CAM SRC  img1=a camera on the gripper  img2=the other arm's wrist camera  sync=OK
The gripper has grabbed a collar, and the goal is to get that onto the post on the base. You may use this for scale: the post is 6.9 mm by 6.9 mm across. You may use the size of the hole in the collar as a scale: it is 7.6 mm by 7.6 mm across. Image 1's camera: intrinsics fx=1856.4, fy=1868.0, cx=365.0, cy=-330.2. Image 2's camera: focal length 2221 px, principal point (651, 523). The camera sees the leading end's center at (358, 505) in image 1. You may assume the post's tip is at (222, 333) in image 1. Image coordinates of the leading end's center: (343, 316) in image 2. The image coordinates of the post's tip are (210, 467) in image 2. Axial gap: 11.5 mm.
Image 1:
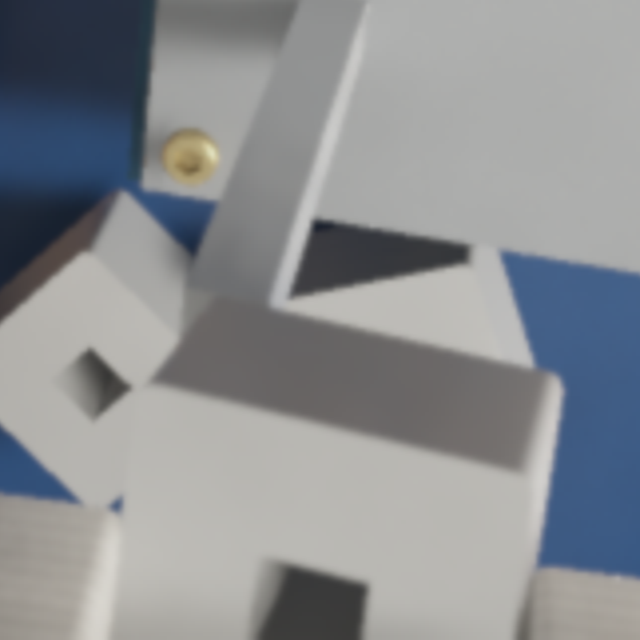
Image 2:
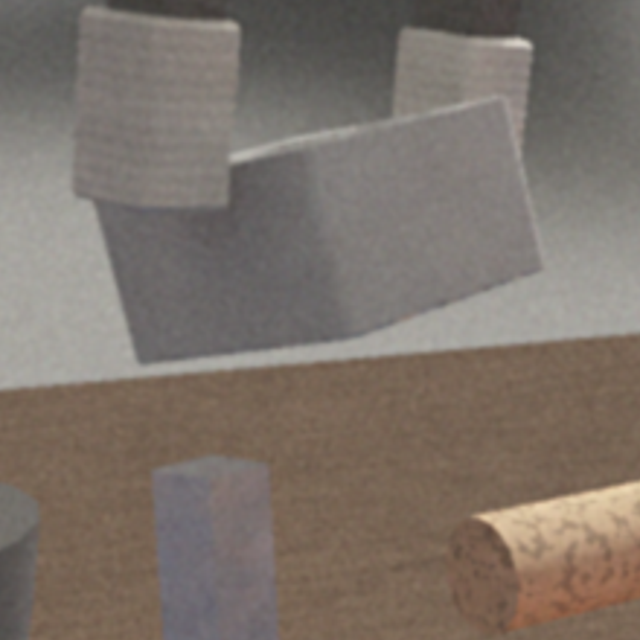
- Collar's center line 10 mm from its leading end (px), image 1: (326, 579)
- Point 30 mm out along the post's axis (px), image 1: (124, 609)
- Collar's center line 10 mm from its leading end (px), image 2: (315, 204)
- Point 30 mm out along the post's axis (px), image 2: (187, 110)
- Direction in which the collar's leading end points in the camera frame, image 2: [0.21, 0.95, 0.22]
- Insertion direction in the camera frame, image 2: [0.01, 0.97, 0.24]
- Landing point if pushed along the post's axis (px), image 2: (350, 445)
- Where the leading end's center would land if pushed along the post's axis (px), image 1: (378, 407)
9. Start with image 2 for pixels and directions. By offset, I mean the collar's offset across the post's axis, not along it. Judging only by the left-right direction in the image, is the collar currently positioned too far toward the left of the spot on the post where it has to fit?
No
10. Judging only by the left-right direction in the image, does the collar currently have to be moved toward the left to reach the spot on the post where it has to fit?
Yes
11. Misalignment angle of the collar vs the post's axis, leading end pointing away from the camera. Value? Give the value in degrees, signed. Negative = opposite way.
-3
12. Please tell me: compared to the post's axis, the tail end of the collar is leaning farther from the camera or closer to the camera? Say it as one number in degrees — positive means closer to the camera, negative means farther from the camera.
-3
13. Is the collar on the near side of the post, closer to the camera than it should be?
No
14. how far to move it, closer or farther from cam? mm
closer, 6.3 mm
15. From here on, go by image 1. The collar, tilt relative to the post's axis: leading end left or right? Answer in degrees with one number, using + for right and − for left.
7
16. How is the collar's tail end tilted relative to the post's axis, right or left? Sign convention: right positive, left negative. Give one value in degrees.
-7
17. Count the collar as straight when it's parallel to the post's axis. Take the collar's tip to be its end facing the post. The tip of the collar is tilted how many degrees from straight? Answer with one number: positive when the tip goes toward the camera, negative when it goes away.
-9°
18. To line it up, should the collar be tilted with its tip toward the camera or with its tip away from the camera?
Tilt it 9° with its tip toward the camera.
